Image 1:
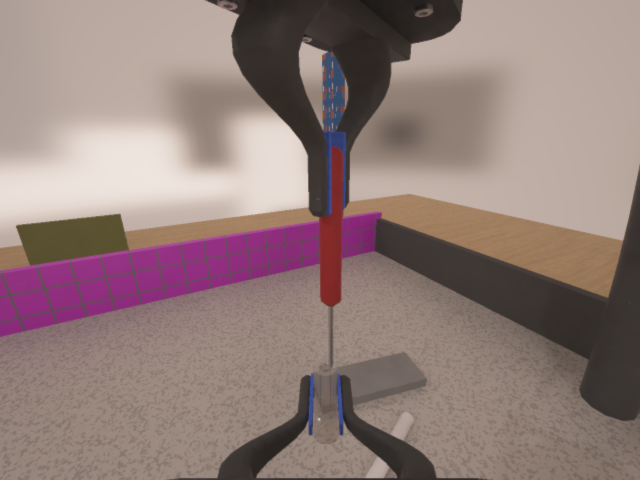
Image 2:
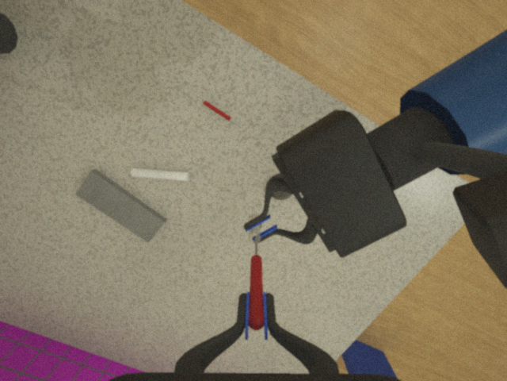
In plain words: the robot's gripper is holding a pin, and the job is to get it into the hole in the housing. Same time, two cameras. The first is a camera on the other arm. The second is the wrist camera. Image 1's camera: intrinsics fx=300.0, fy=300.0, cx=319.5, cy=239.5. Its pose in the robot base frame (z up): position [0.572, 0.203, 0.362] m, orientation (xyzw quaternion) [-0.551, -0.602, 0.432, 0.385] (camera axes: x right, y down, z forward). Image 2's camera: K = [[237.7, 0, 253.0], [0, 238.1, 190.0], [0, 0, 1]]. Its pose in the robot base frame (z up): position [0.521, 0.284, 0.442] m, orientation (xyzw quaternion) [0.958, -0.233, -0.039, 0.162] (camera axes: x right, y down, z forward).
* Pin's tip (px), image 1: (330,369)
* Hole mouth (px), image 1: (325,366)
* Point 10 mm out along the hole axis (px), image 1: (325,346)
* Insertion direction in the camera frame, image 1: [0.01, 0.95, 0.32]
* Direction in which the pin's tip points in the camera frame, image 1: [0.01, 0.95, 0.32]
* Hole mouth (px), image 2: (254,238)
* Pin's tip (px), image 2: (256,235)
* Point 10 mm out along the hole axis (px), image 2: (254,245)
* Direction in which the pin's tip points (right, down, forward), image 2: [0.01, -0.34, 0.94]
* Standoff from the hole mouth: 1.5 mm
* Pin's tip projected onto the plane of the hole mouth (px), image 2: (256,234)
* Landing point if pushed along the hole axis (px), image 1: (330,372)

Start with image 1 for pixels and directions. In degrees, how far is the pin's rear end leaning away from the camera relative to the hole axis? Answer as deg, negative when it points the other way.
0

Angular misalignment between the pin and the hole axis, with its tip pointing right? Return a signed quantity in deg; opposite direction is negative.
0

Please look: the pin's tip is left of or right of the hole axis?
Right

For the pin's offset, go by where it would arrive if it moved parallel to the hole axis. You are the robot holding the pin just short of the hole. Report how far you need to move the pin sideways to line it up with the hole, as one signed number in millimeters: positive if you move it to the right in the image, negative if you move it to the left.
-2.2 mm

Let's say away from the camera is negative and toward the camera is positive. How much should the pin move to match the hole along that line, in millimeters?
-3.1 mm

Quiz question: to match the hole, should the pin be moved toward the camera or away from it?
Away from it

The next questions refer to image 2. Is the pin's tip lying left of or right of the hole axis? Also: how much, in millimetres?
1.5 mm right
